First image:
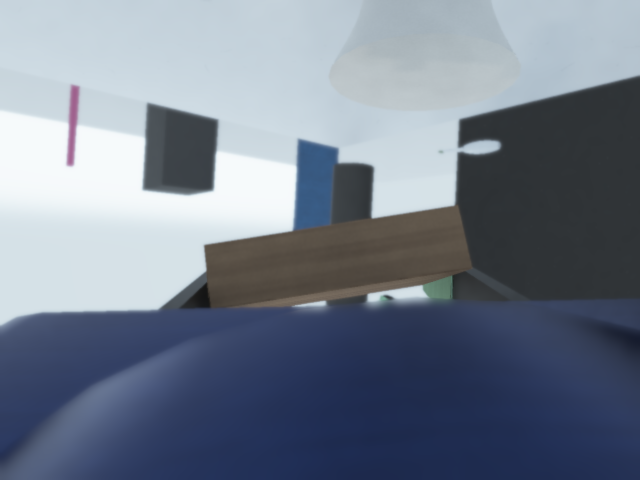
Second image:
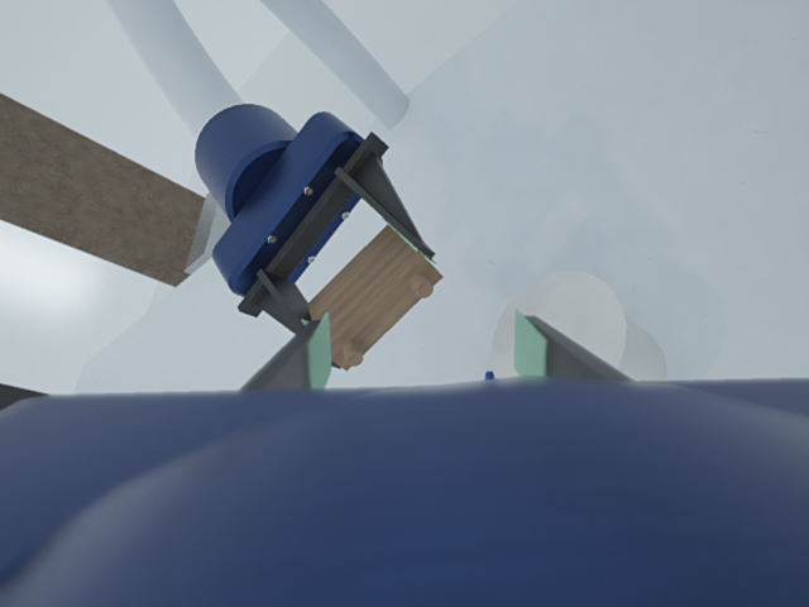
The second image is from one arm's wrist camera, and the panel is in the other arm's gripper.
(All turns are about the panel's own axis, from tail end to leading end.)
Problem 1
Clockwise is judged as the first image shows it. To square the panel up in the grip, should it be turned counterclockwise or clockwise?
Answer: clockwise
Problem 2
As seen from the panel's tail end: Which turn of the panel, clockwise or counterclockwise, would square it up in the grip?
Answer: clockwise
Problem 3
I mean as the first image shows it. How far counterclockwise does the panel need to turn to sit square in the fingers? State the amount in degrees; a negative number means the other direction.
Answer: -7.6
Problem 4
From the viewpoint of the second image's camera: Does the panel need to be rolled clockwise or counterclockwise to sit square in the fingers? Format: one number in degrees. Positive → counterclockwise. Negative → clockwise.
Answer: 7.6
